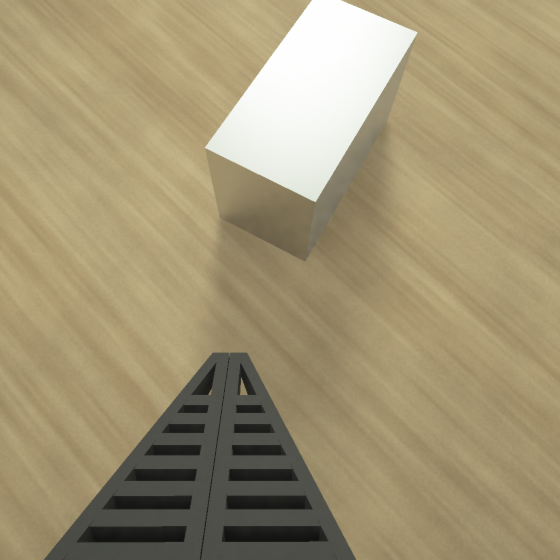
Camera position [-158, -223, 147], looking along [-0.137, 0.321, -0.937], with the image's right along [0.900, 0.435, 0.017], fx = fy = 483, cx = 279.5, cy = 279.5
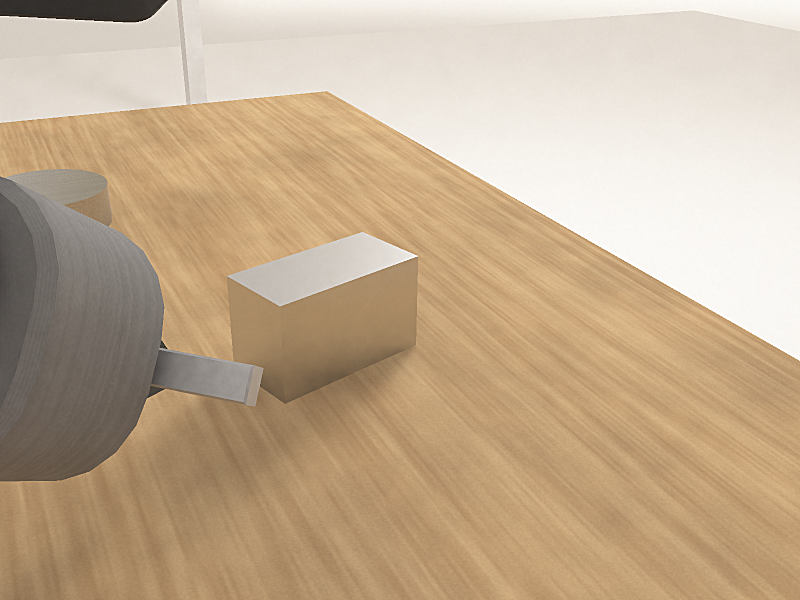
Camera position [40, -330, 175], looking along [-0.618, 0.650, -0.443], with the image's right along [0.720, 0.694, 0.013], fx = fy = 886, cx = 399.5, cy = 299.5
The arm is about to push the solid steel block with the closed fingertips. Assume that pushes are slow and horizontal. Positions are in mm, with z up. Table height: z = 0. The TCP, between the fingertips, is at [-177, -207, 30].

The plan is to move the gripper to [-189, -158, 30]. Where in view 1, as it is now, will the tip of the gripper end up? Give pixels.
[274, 181]

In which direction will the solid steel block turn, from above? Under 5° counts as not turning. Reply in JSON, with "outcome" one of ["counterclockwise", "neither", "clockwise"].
{"outcome": "neither"}

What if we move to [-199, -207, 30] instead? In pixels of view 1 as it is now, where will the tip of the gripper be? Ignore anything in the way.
[151, 319]

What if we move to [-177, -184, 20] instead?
[272, 291]

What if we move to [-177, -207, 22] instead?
[231, 364]

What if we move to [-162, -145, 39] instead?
[390, 166]

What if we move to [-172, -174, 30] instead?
[305, 253]

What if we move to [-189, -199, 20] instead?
[206, 320]
